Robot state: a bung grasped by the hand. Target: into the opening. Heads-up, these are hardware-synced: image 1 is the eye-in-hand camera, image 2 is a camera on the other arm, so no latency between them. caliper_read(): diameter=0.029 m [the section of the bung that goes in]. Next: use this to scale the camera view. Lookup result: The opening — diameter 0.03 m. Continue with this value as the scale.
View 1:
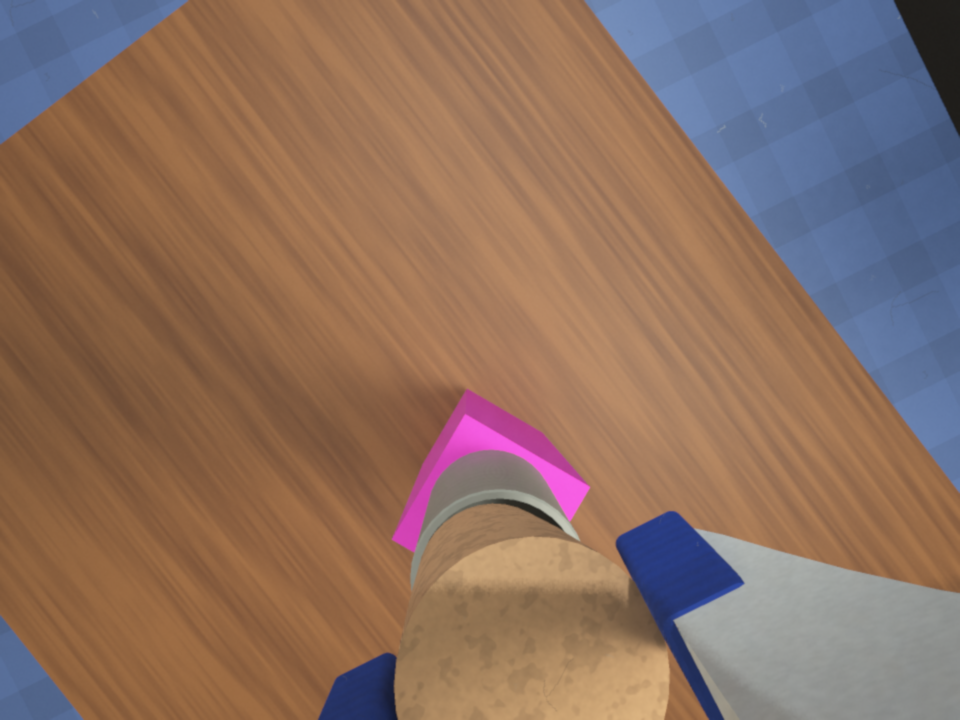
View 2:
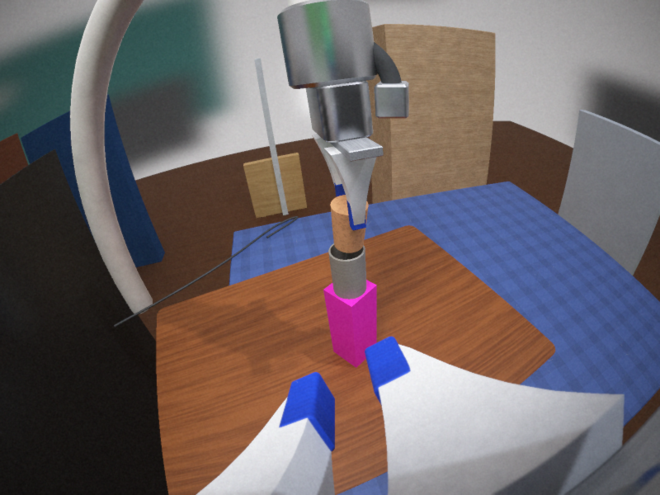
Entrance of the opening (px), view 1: (499, 579)
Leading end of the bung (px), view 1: (493, 580)
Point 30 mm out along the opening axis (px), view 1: (510, 659)
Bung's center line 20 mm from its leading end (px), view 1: (508, 617)
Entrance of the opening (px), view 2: (346, 249)
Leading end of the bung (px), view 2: (348, 242)
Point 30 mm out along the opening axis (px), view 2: (344, 220)
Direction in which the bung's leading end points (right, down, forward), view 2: [0.03, 0.75, 0.66]
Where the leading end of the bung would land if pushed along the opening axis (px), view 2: (349, 248)
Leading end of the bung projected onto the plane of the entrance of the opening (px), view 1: (491, 568)

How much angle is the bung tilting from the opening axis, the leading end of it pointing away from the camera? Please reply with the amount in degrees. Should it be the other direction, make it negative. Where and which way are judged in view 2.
6

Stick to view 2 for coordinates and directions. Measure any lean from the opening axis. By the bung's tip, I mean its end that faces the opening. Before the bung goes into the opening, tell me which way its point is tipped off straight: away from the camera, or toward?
Away

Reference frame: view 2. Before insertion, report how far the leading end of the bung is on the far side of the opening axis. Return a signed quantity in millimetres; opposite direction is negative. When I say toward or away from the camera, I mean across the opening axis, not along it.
0.9

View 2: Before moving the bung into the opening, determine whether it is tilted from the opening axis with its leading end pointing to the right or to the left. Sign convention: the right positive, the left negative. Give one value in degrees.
-4

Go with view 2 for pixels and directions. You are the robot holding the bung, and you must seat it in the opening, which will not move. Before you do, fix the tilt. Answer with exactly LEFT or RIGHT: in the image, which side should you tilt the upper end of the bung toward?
LEFT
